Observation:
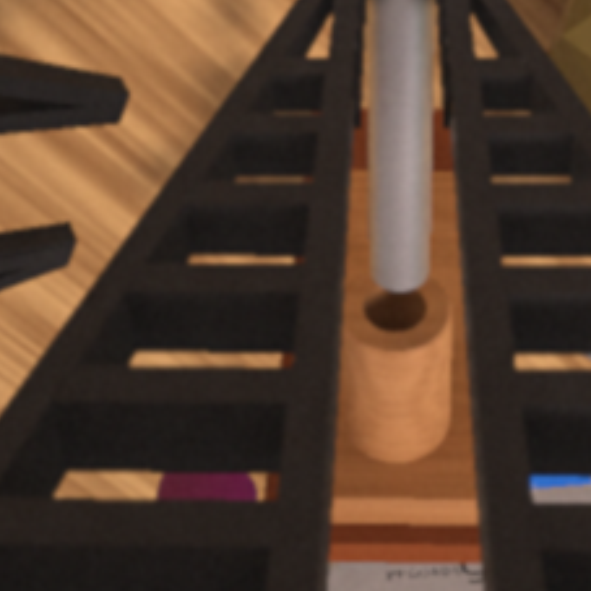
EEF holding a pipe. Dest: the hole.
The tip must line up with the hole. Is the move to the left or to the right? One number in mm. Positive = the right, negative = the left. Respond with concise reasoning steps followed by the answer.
Tip at (399, 268), hole at (394, 306)
Gap along the axis ≈ 8.3 mm
Pushed straight in, it lands at (399, 308)
Its miss has a component of 4.7 px to the right
Scale that way ≈ 6.3 px/mm
Offset = 4.7 / 6.3 = 0.7 mm
Answer: -0.7
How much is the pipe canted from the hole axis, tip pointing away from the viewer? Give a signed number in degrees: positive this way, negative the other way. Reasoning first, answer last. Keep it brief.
If it were straight, the pipe would be seen about 46° from end-on
It's seen about 45° from end-on
Its rear end leans 46 - 45 = 1° toward the viewer, so its tip points away from the viewer
Answer: 1
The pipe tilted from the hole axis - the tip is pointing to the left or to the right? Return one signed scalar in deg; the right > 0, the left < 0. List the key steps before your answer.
Tip at (399, 268)
30 mm back along its center line: (400, 110)
If it were straight, that would be at (397, 108)
The difference has a component of 2.4 px to the right
At about 6.93 px/mm, that's 2.4 / 6.93 = 0.3 mm
Its rear end leans asin(0.3 / 30) = 1° that way, so its tip points to the left
Answer: -1
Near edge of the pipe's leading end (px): (399, 291)
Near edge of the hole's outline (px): (395, 332)
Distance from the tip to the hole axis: 0.8 mm
